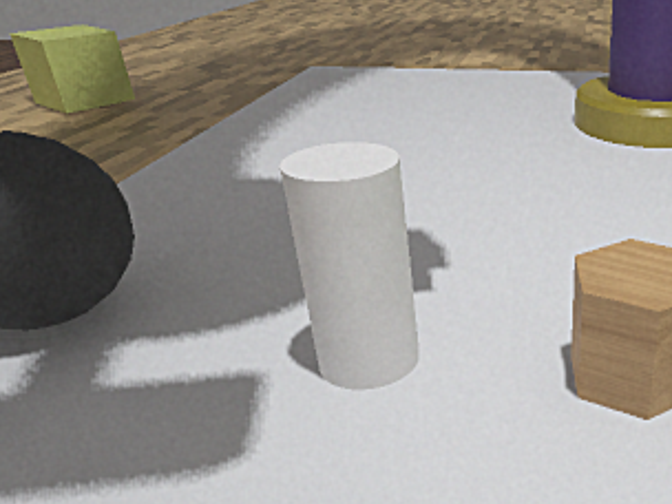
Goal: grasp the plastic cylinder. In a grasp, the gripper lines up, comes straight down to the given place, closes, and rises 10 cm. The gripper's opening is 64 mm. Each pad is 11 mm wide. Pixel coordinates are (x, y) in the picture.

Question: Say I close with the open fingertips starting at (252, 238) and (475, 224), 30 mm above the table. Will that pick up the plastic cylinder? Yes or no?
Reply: No
